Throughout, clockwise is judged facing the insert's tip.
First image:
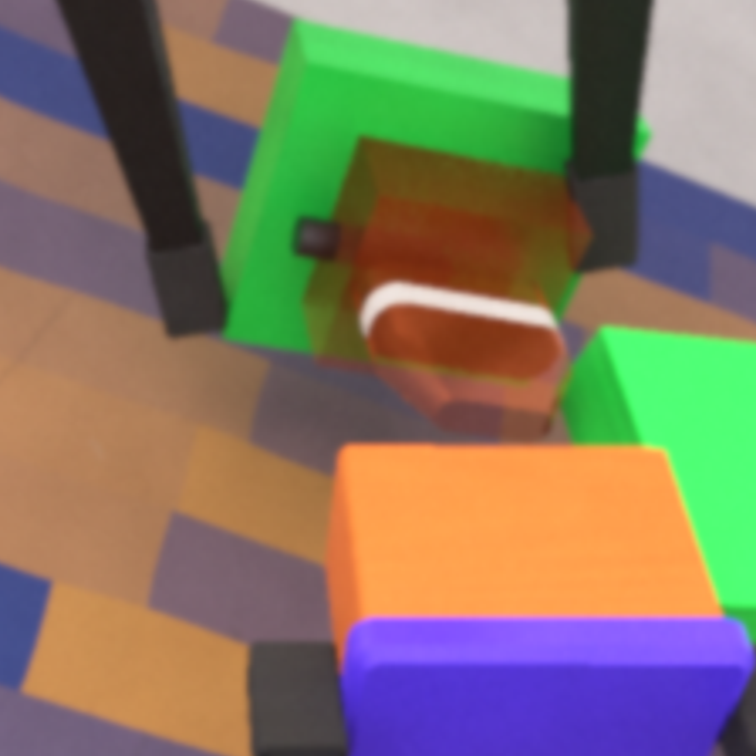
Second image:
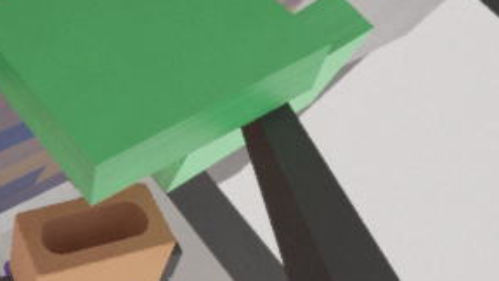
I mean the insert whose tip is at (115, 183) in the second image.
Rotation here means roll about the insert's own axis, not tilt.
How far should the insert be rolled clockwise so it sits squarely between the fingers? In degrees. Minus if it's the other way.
-25.8
